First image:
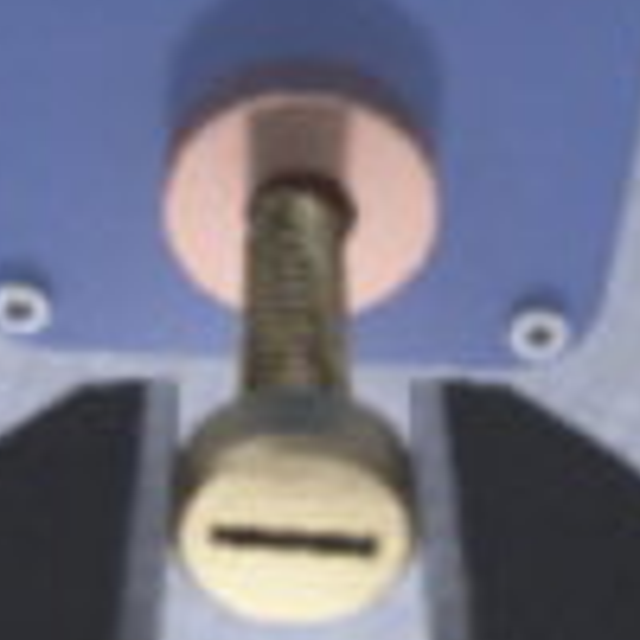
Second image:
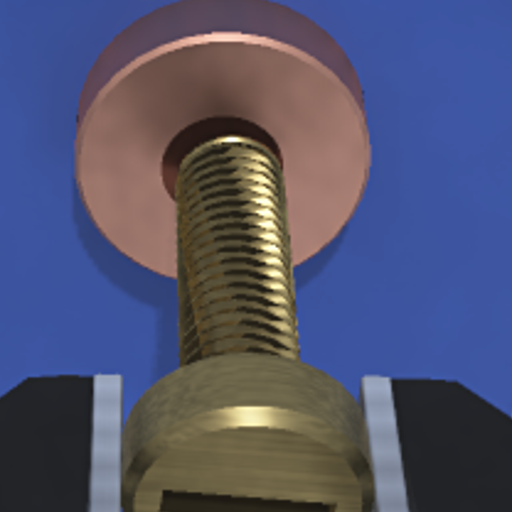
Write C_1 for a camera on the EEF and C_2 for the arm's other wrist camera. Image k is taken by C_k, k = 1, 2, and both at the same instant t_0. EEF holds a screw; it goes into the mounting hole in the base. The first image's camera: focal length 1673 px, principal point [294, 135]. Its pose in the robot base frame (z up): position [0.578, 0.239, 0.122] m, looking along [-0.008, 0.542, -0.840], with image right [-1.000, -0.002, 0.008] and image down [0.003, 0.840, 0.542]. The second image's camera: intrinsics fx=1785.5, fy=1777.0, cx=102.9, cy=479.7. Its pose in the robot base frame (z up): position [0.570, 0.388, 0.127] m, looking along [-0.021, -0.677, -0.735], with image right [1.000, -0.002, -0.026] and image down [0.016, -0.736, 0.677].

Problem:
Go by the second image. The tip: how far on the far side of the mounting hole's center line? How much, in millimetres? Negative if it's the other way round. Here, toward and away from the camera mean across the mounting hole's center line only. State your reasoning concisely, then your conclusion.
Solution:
The second image: tip at [229, 178], mounting hole at [222, 169]
The first image: tip at [294, 232], mounting hole at [300, 215]
Let g be the gap along the axis, d the offset away from the second image's camera, and s the offset to the right in the second image
s ≈ 0.5 mm
In the second image it looks 0.7 mm out along the axis: 0.54 g + 0.84 d = 0.7
In the first image it looks 1.3 mm out along the axis: 0.58 g - 0.81 d + 0.05 s = 1.3
Solving: g = 1.8 mm, d = -0.3 mm
Answer: -0.3

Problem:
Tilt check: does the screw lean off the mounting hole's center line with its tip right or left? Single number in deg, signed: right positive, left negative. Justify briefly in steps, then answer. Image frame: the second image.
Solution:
Tip at [229, 178]
30 mm back along its center line: [245, 466]
If it were straight, that would be at [242, 451]
The difference has a component of 2.3 px right
At about 16.53 px/mm, that's 2.3 / 16.53 = 0.1 mm
Its rear end leans asin(0.1 / 30) = 0° that way
Answer: 0

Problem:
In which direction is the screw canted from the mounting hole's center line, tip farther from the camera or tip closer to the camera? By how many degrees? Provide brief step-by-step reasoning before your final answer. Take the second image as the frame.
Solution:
Tip at [229, 178]
30 mm back along its center line: [245, 466]
If it were straight, that would be at [242, 451]
The difference has a component of 16.1 px farther from the camera
At about 12.19 px/mm, that's 16.1 / 12.19 = 1.3 mm
Its rear end leans asin(1.3 / 30) = 2° that way, so its tip points closer to the camera
Answer: Closer, 2 degrees
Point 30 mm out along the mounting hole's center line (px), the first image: [306, 491]
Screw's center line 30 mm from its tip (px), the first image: [294, 500]
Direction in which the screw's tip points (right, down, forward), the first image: [0.00, -0.50, 0.86]
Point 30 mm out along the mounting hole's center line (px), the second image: [233, 436]
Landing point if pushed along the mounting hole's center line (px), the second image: [229, 165]
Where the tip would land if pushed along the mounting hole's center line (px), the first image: [294, 219]

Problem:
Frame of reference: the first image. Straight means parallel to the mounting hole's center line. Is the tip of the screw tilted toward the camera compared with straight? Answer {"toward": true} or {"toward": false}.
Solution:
{"toward": false}

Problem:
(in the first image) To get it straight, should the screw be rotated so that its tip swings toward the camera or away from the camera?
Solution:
Toward the camera
